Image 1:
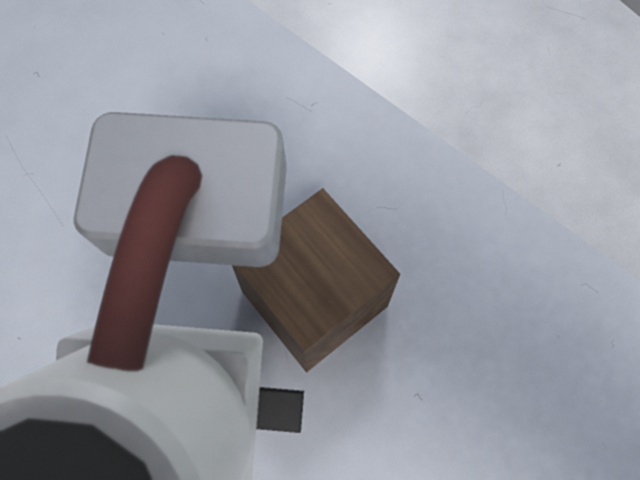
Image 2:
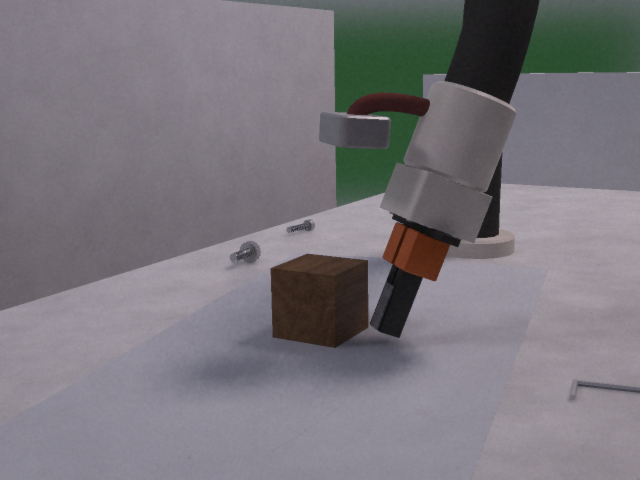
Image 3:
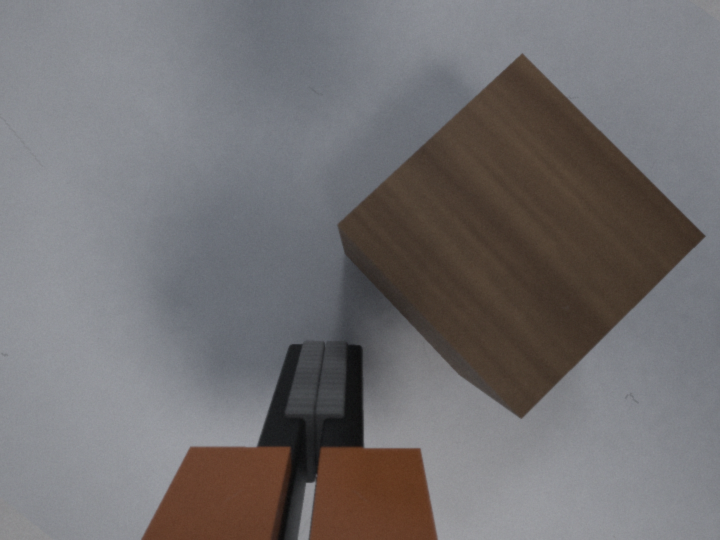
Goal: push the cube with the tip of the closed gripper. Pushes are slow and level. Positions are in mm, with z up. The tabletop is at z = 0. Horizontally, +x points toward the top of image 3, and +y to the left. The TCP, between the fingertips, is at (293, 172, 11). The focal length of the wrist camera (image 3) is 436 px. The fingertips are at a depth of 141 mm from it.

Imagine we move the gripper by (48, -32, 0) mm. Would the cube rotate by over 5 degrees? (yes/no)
yes
